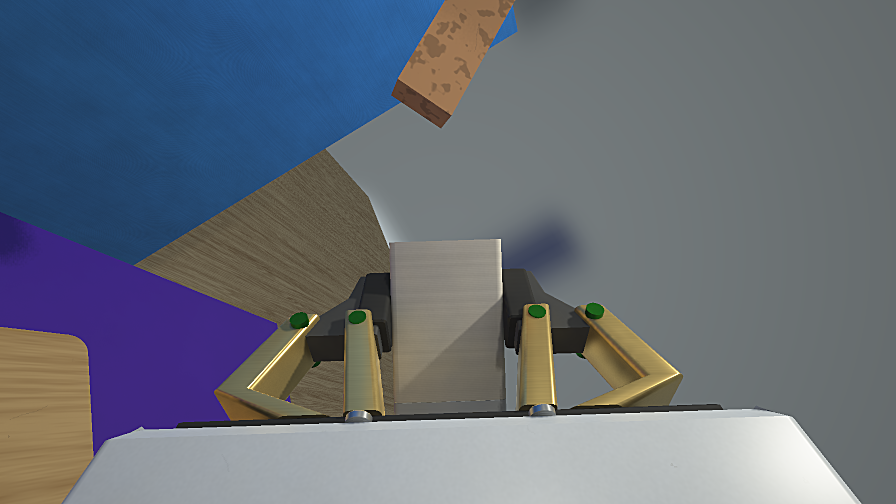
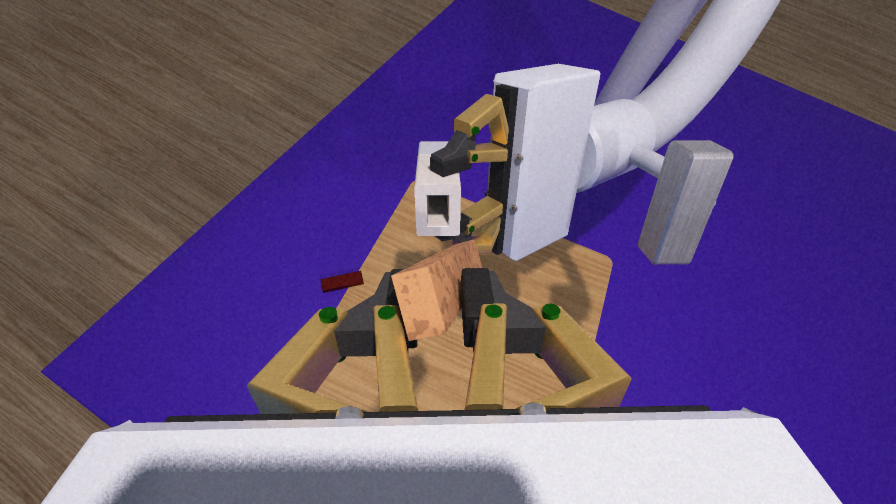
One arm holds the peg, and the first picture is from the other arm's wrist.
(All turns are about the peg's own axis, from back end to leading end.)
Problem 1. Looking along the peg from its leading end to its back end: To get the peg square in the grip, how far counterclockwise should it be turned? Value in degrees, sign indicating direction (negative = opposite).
14

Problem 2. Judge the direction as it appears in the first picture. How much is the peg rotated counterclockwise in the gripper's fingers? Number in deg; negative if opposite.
-14
